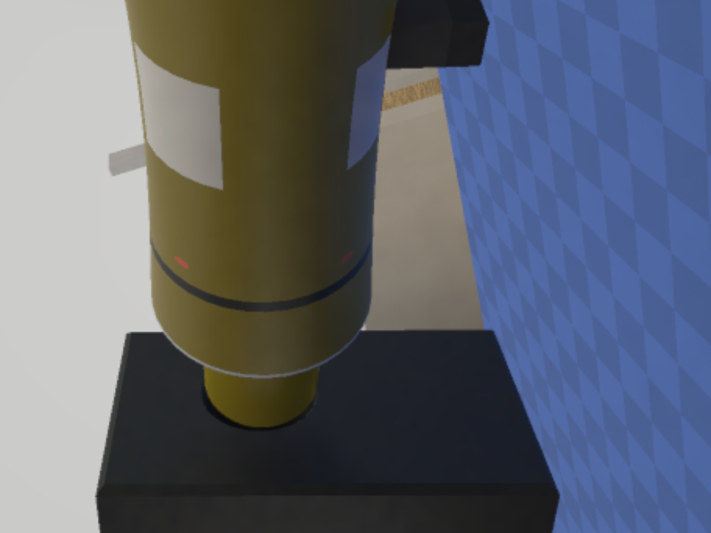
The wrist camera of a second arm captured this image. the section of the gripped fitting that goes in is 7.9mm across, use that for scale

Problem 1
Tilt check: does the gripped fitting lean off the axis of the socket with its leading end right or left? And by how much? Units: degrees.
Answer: 0.0 degrees

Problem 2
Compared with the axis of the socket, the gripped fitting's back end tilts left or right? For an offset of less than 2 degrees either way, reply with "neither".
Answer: neither

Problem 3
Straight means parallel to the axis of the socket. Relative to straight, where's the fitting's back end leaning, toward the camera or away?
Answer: It's leaning toward the camera.

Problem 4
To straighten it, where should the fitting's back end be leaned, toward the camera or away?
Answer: It should be leaned away from the camera.

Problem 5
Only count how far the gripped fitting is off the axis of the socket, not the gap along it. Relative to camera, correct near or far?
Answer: Far

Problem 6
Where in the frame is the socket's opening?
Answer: (259, 391)

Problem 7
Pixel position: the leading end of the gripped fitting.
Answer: (261, 380)

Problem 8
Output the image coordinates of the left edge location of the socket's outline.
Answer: (202, 391)

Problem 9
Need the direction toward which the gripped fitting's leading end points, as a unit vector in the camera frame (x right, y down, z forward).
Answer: [0.03, 0.70, 0.71]

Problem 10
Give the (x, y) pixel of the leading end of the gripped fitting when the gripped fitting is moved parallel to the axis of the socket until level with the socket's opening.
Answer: (261, 423)

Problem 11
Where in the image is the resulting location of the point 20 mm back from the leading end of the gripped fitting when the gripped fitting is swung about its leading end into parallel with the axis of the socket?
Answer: (260, 115)
